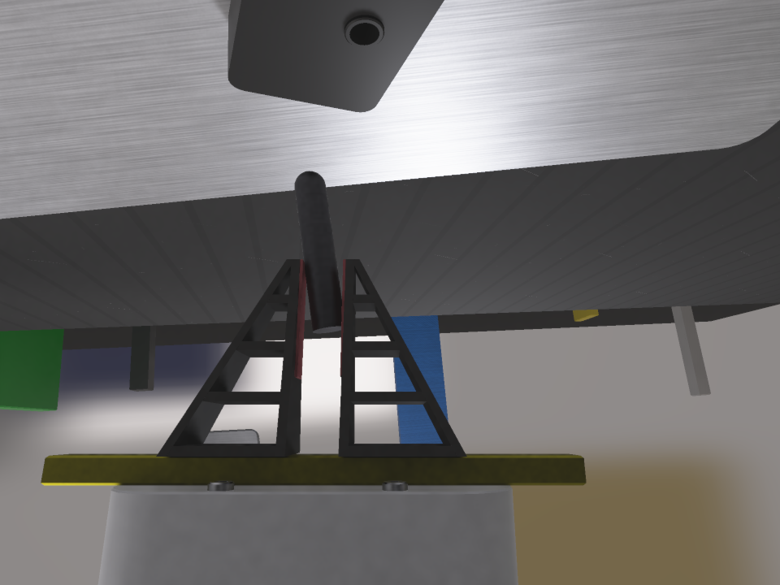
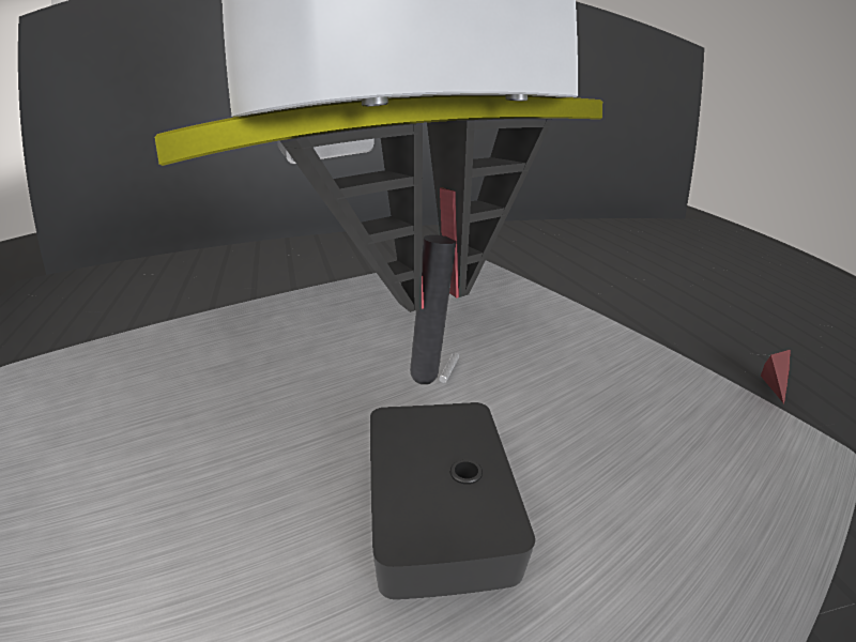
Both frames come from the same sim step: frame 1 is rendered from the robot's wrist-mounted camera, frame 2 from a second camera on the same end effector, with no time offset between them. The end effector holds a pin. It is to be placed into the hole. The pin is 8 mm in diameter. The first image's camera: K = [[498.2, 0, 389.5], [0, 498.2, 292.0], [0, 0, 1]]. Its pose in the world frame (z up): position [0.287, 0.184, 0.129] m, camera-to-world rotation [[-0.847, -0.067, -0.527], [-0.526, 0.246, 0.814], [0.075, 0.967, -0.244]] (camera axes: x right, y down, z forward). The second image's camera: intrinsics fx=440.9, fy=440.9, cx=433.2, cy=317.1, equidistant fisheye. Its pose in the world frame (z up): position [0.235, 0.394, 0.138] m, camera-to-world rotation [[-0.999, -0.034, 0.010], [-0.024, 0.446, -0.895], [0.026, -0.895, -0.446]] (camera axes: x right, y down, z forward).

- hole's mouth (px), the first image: (364, 34)
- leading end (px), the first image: (308, 172)
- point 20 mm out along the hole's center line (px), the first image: (369, 95)
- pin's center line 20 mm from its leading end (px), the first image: (318, 245)
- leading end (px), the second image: (422, 382)
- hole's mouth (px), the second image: (466, 470)
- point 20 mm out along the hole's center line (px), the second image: (470, 427)
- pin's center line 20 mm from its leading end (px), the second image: (430, 318)
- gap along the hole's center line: 42.9 mm
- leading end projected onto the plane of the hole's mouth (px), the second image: (421, 484)
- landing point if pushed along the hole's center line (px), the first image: (302, 33)

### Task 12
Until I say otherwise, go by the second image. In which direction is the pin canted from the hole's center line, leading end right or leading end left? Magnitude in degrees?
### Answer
5° left

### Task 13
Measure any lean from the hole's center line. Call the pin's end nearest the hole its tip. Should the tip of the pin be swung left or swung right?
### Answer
It should be swung right.

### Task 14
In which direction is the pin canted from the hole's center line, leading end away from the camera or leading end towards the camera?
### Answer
towards

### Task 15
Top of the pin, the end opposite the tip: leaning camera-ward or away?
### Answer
Away

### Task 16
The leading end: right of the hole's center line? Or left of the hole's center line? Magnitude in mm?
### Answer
15.2 mm left

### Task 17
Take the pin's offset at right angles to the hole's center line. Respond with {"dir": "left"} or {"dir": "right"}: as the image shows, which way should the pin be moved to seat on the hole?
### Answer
{"dir": "right"}

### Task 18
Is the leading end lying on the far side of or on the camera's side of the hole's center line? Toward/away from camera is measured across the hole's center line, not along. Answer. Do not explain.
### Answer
camera's side

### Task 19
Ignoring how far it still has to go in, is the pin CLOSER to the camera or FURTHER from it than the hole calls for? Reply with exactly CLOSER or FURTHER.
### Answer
CLOSER
